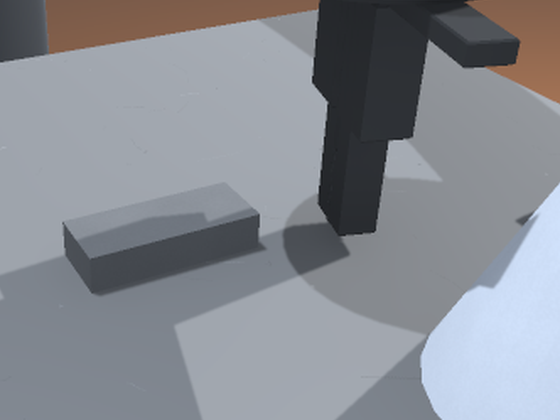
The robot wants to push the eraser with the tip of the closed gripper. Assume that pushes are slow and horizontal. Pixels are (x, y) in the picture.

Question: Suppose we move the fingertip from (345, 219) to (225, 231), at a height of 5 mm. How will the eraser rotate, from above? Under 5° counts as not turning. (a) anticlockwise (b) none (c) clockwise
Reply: b
